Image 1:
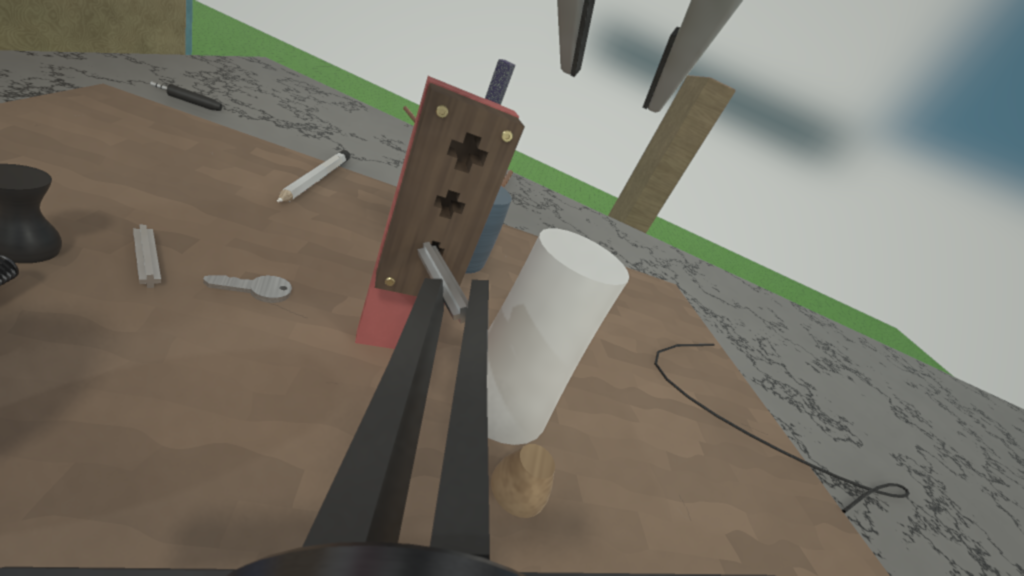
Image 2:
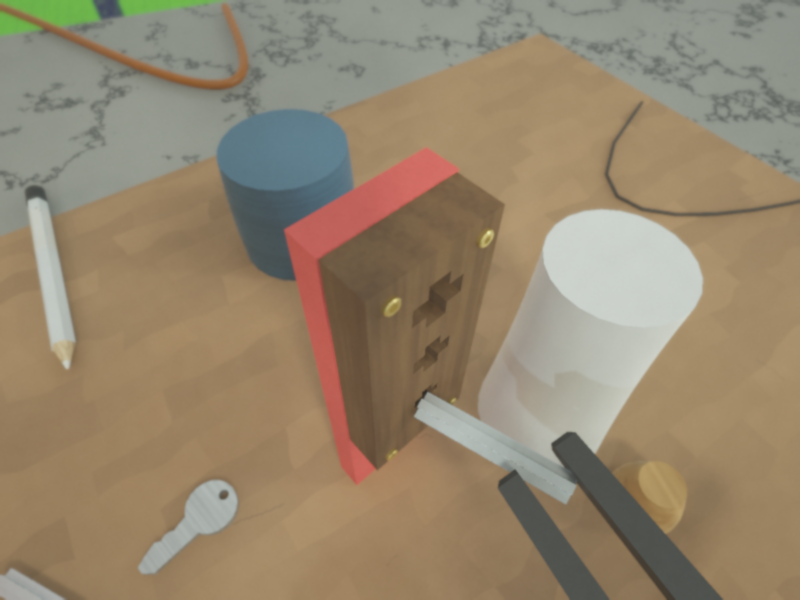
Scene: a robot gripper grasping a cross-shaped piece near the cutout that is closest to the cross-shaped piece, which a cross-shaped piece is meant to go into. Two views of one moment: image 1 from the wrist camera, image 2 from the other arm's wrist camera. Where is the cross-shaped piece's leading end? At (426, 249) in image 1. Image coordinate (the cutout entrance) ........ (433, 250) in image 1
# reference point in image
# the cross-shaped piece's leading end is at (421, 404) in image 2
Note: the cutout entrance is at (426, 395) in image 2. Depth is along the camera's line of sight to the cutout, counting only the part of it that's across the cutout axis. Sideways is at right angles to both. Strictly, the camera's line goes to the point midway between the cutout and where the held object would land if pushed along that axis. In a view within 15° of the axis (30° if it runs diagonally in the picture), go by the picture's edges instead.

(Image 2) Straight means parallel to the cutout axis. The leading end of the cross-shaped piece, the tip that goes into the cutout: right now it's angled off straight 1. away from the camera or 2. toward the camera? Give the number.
2
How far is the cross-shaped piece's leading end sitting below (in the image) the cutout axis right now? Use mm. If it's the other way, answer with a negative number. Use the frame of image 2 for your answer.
3
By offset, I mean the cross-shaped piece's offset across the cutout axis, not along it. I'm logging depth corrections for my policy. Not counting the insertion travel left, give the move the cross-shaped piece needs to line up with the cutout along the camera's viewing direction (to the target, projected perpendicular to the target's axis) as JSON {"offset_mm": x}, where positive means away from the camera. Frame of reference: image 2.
{"offset_mm": 1}
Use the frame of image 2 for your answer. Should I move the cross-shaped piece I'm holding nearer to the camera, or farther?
I should move it farther.
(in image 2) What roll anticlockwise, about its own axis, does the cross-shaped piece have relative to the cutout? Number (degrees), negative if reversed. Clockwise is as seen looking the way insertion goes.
20
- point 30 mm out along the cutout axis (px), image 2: (507, 474)
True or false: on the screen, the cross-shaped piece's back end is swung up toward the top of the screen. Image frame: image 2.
True
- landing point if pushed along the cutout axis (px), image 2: (418, 401)
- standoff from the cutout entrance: 1 mm
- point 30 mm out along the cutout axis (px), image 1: (437, 290)
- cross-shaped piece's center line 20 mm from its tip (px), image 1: (441, 276)
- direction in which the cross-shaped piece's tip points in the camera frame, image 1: [-0.44, -0.60, 0.67]
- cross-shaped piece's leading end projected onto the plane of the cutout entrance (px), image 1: (426, 248)
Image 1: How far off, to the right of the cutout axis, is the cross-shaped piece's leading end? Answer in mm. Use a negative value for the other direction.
-3
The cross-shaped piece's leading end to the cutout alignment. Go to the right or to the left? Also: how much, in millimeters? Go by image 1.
right, 3 mm
